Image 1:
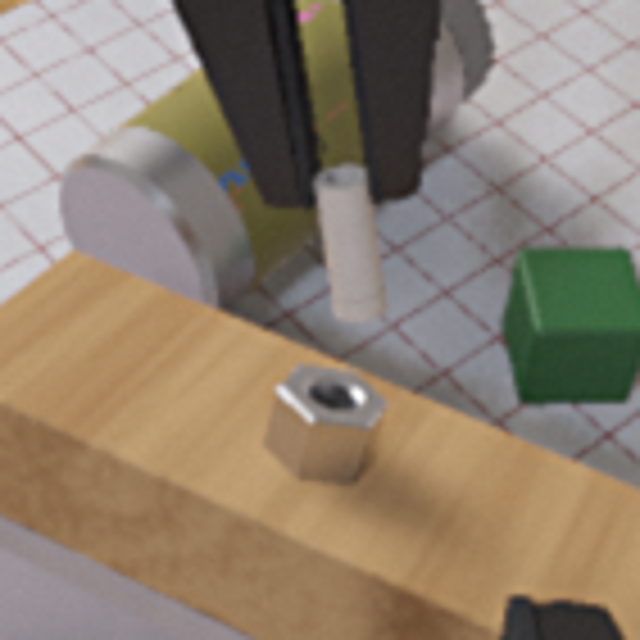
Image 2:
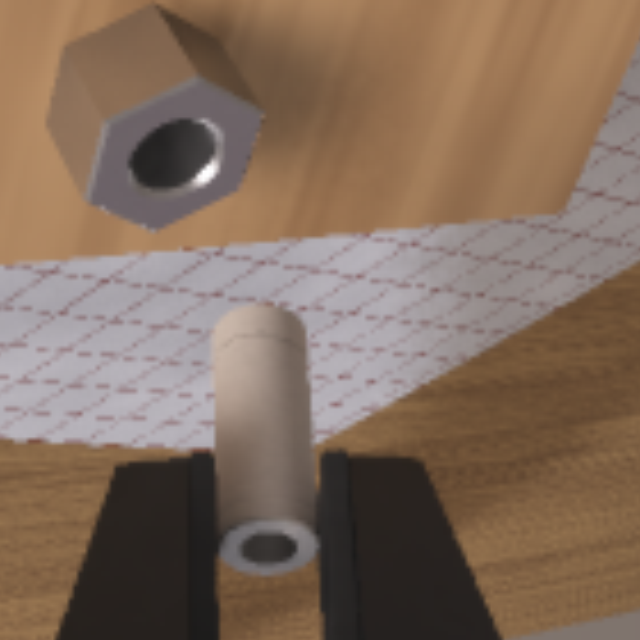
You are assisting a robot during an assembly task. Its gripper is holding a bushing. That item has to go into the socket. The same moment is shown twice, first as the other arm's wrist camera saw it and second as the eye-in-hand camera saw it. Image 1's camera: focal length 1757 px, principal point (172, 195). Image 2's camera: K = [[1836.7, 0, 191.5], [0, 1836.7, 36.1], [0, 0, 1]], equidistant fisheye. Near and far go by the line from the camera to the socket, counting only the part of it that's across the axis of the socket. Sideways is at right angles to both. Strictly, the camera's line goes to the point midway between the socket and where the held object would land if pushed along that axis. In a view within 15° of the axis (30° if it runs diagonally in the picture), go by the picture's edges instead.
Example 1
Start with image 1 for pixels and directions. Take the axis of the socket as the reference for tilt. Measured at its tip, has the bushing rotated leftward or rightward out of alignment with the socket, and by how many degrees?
Rightward, 21°

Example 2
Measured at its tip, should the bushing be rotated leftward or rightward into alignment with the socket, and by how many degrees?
Leftward, 21°

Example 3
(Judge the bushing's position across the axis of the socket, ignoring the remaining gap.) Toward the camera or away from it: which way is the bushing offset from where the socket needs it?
Toward

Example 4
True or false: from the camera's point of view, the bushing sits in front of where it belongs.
True
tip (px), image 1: (361, 308)
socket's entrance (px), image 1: (334, 393)
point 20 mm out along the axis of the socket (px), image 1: (365, 283)
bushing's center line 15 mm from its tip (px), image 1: (347, 217)
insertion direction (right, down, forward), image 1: [-0.19, 0.87, 0.45]
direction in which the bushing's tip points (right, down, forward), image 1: [0.17, 0.90, 0.40]
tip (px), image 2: (259, 335)
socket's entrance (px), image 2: (176, 159)
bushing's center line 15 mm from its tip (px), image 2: (265, 480)
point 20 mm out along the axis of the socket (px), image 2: (266, 315)
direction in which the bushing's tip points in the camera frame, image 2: [-0.01, -0.64, 0.77]
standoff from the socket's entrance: 18.1 mm
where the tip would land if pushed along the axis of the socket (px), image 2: (180, 194)
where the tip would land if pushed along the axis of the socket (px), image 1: (332, 409)
